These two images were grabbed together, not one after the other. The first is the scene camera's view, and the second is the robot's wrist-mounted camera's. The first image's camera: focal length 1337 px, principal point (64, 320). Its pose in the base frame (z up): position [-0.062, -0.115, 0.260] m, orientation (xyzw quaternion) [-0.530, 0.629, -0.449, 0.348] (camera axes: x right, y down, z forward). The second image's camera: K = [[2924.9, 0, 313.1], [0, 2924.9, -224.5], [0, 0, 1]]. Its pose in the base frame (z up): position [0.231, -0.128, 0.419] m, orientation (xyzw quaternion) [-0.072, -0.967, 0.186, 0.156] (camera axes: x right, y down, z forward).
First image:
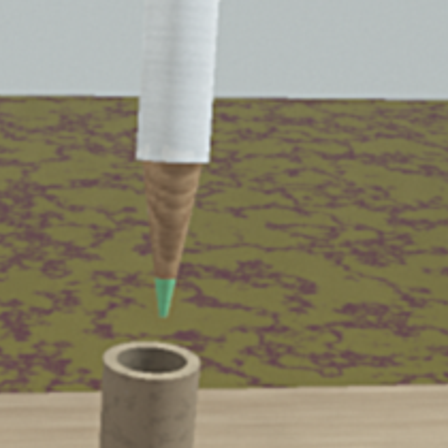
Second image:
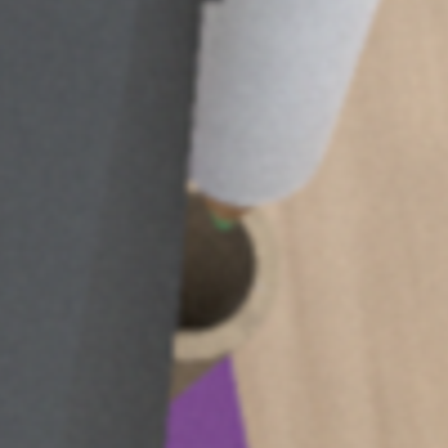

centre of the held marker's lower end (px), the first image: (162, 316)
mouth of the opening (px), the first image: (151, 359)
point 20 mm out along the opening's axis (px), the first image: (158, 257)
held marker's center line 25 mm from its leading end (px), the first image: (171, 179)
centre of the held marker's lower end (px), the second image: (223, 221)
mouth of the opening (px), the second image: (185, 260)
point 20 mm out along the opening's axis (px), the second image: (242, 204)
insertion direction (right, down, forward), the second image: [-0.28, 0.38, 0.88]
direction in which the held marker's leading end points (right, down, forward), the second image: [-0.10, 0.40, 0.91]
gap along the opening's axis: 9 mm
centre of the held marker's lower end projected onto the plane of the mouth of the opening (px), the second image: (198, 246)
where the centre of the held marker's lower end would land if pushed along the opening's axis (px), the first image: (159, 362)
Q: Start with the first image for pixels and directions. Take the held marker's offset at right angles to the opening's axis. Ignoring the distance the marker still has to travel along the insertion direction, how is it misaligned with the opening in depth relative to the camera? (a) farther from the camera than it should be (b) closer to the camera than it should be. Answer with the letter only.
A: b
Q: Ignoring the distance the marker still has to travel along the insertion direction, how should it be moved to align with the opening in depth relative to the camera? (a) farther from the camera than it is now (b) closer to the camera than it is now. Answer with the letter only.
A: a
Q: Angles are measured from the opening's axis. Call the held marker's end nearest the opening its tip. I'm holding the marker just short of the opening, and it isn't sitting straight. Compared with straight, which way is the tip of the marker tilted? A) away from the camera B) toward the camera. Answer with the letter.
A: B
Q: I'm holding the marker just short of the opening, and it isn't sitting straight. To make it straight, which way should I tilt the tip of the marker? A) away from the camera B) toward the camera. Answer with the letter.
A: A
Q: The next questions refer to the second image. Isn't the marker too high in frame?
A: Yes
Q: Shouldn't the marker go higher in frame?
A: No
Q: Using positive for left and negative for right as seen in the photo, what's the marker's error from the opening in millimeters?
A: -1 mm
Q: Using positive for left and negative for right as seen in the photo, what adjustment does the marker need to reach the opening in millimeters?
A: +1 mm
